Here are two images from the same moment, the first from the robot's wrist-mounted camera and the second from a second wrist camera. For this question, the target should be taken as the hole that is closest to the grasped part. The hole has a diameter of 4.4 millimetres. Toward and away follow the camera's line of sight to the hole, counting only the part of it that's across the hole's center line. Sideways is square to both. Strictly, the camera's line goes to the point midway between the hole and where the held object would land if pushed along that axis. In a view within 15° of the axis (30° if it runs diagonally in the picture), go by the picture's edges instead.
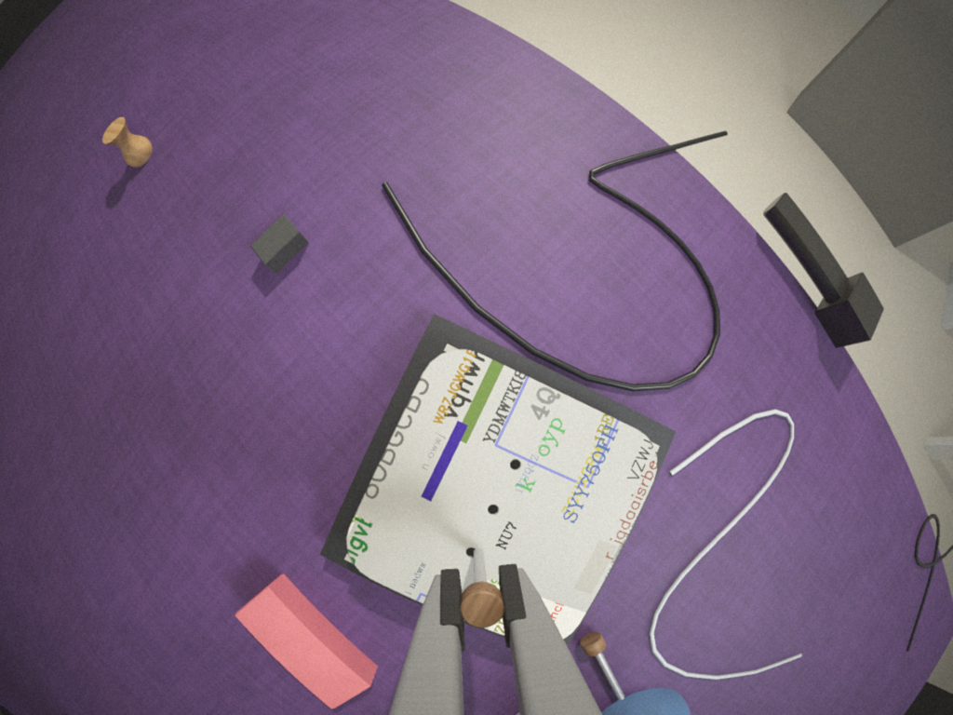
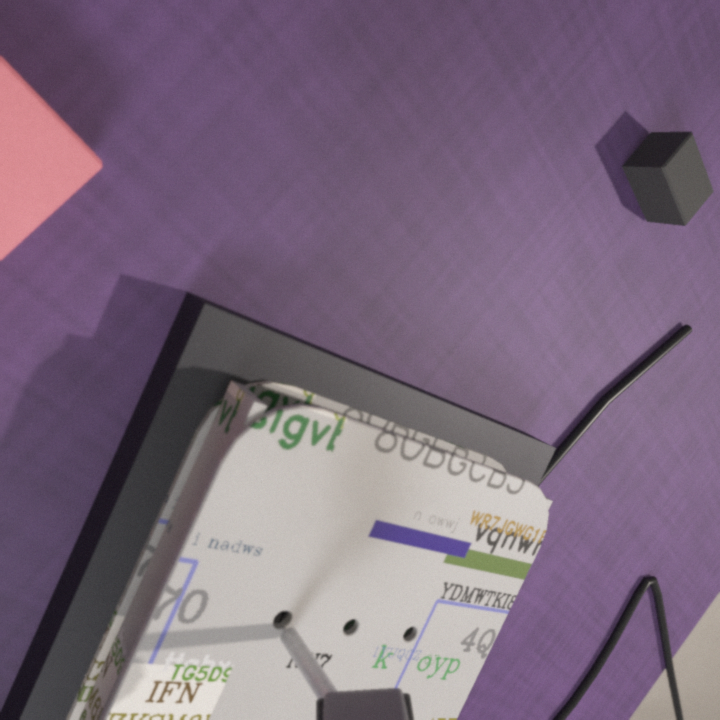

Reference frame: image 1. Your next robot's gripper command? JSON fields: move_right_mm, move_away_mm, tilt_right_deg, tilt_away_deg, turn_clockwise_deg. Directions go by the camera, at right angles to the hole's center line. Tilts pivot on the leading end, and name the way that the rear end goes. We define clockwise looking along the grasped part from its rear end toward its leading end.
{"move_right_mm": -3.1, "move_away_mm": 0.5, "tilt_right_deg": 1, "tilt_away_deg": 0, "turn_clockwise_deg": 0}
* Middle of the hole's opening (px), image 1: (471, 552)
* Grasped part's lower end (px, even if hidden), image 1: (478, 552)
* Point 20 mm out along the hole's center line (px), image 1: (471, 570)
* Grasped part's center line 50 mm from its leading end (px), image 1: (482, 606)
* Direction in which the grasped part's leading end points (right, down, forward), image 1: [-0.02, 0.13, 0.99]
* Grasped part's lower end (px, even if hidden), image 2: (287, 634)
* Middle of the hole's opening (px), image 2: (282, 619)
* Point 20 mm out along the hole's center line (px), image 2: (321, 679)
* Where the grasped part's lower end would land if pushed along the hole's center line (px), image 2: (285, 629)
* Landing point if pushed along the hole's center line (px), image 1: (478, 551)
